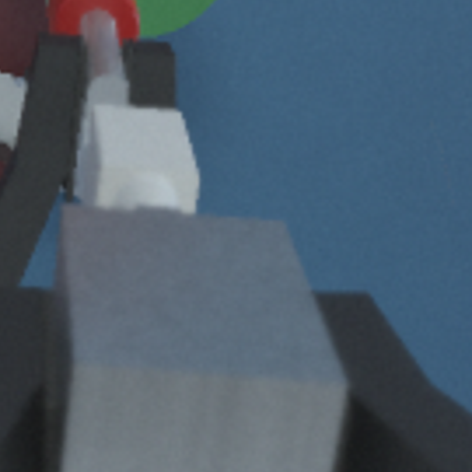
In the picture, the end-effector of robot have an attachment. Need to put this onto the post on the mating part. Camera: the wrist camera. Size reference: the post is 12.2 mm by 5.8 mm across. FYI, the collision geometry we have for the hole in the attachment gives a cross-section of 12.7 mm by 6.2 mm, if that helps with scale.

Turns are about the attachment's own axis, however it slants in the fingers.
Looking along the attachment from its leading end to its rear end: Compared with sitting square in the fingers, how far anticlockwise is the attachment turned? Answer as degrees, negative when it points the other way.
+4
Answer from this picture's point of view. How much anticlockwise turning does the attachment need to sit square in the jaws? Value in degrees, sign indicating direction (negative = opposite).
+4
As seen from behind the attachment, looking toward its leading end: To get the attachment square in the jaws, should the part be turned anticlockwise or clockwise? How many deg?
Anticlockwise, 4 deg
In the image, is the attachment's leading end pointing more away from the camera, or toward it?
Away
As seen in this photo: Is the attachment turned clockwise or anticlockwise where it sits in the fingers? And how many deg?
Clockwise, 4 deg
